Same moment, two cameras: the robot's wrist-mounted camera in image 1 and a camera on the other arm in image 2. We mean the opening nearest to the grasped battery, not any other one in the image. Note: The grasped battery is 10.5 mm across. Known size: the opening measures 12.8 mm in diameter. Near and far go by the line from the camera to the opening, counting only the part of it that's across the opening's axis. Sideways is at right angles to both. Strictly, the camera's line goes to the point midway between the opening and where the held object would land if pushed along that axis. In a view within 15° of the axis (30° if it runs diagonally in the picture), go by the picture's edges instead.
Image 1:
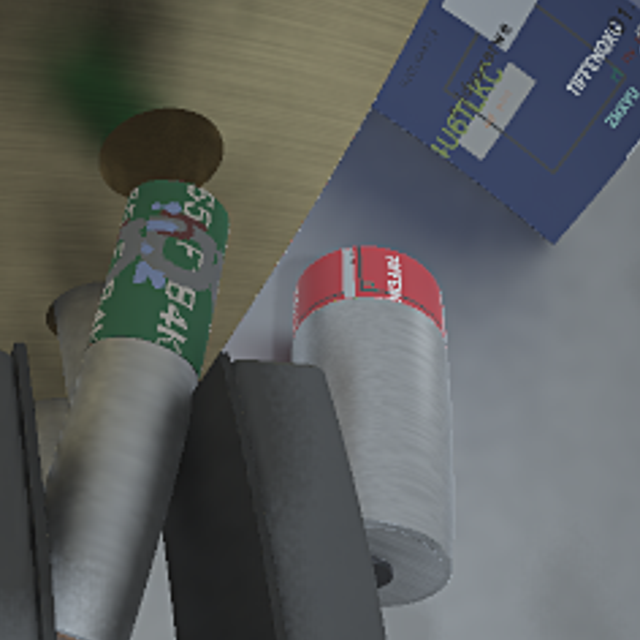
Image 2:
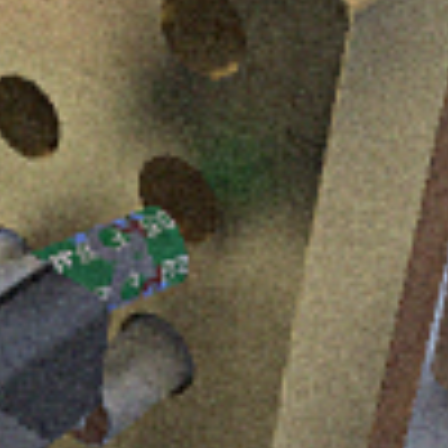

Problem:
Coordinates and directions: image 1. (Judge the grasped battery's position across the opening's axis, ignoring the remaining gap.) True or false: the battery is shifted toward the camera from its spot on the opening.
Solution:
False
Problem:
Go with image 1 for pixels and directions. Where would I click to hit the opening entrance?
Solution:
(161, 157)
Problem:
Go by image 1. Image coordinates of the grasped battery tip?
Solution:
(178, 213)
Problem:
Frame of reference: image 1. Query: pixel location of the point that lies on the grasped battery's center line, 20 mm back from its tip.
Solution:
(137, 384)
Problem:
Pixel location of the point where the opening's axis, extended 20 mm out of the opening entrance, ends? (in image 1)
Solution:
(212, 322)
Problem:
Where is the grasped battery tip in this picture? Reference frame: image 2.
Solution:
(169, 242)
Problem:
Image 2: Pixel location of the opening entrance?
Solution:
(177, 200)
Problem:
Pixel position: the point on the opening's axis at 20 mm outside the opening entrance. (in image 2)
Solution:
(81, 266)
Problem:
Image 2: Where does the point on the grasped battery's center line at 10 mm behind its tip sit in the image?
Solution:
(102, 269)
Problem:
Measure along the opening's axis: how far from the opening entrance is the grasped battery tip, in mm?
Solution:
4 mm
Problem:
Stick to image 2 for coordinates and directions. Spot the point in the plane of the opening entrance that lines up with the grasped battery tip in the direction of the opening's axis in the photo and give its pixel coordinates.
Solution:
(187, 229)
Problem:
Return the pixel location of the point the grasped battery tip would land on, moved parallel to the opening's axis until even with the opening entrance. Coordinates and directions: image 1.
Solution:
(169, 185)
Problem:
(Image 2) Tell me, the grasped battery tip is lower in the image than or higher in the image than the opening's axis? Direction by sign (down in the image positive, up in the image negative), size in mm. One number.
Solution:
4
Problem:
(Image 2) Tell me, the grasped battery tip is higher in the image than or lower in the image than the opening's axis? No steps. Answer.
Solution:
Lower
